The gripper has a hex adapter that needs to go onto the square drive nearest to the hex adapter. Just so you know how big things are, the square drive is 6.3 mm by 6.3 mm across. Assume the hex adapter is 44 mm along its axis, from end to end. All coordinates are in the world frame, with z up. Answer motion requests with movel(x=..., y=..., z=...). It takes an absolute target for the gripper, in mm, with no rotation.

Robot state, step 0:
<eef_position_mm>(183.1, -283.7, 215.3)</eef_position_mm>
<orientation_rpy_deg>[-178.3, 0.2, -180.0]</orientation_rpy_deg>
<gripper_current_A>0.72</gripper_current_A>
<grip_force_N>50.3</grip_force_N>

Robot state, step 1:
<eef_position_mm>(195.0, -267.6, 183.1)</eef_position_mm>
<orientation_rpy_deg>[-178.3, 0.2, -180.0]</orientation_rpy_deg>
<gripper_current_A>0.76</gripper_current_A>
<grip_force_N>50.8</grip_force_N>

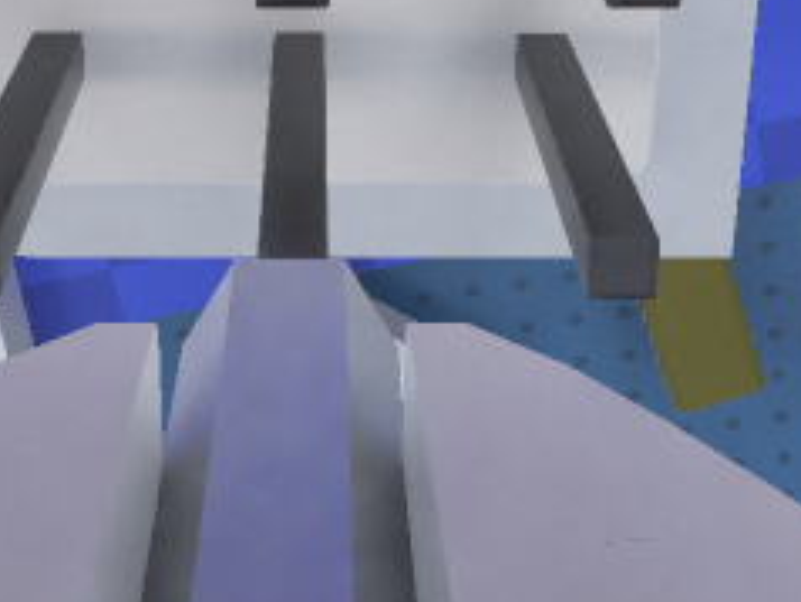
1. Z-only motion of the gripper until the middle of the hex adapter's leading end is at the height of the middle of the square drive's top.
movel(x=195.0, y=-267.6, z=156.1)
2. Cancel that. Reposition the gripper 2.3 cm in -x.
movel(x=172.0, y=-267.6, z=183.1)
